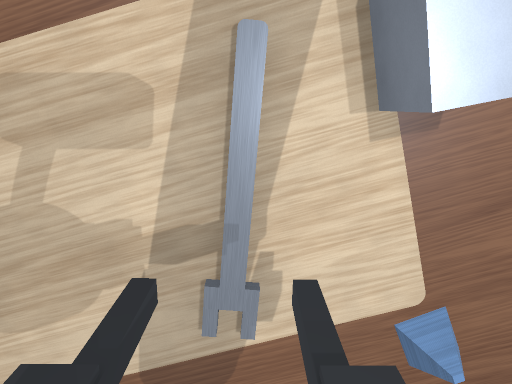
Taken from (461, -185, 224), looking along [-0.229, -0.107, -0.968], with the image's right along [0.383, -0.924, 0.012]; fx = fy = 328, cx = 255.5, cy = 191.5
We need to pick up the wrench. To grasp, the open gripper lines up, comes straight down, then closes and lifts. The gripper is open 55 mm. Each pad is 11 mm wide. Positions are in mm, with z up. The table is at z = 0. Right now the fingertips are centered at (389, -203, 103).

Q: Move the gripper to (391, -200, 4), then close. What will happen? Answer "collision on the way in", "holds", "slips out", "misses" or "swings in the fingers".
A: holds

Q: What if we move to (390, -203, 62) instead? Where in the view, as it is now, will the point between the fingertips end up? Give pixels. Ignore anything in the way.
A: (231, 246)

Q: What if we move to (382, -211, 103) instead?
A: (238, 310)

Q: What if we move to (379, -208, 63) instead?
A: (233, 267)

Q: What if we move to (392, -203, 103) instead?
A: (227, 283)

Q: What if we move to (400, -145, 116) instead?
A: (77, 227)

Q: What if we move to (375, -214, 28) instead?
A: (243, 250)

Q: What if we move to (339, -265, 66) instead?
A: (299, 362)

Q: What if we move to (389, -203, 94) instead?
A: (226, 278)
